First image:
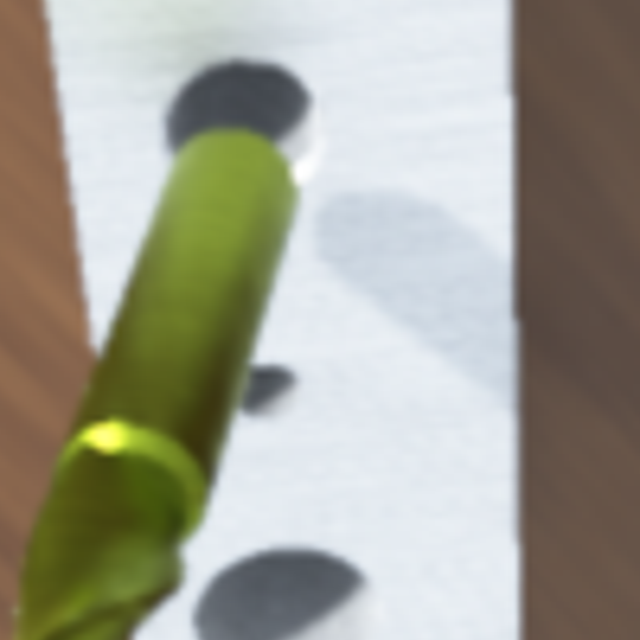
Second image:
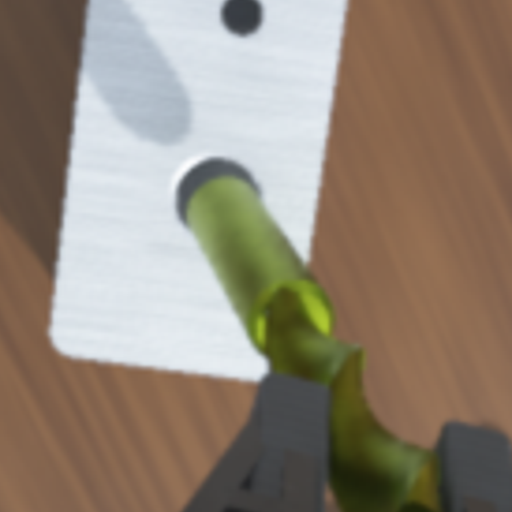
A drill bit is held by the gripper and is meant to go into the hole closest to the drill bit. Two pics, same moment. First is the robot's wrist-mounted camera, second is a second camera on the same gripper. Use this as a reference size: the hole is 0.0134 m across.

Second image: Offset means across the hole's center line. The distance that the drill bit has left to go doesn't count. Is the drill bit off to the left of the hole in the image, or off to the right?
It's off to the right.
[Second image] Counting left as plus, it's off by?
-1.1 mm
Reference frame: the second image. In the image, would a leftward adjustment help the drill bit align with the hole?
Yes
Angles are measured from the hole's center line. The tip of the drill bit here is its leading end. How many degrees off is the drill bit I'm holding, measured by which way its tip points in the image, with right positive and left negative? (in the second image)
-11°
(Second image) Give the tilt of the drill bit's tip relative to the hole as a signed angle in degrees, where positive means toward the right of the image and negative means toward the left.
-11°
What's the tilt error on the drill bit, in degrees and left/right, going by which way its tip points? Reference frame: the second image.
11° left
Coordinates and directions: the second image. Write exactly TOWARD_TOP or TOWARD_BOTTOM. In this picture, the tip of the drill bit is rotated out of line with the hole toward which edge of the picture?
TOWARD_TOP
